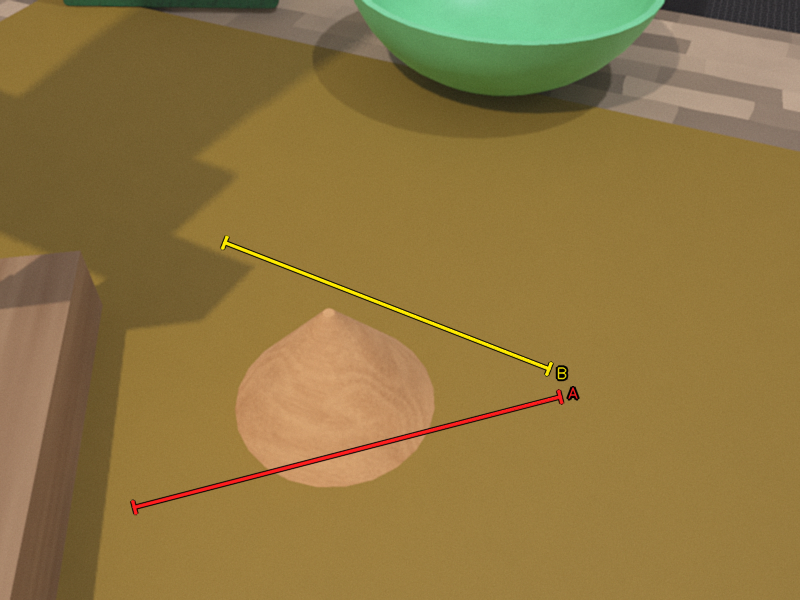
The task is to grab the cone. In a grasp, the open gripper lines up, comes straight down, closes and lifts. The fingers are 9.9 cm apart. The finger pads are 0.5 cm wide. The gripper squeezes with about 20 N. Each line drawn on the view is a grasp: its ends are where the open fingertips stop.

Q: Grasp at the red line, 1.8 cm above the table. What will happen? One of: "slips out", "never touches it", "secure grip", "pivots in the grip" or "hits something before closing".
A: never touches it
